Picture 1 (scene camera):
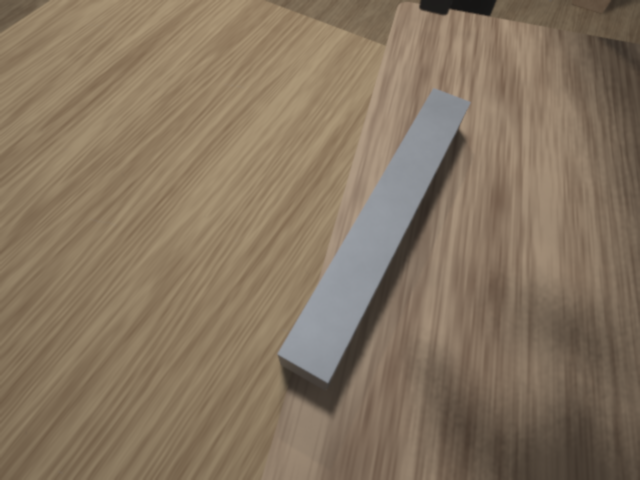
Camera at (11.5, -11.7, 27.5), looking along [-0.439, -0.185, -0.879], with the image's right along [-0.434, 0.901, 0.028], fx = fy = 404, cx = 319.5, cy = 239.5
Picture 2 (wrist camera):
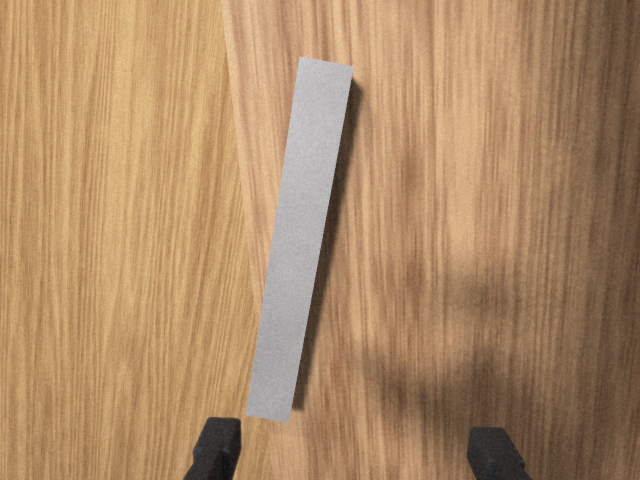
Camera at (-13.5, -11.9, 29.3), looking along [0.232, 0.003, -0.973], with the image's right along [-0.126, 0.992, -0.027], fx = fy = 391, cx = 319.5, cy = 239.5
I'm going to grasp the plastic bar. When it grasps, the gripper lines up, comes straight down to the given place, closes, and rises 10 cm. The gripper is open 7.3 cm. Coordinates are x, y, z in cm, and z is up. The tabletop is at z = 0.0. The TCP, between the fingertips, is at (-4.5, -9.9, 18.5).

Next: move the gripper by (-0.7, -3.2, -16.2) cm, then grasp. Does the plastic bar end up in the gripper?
Yes
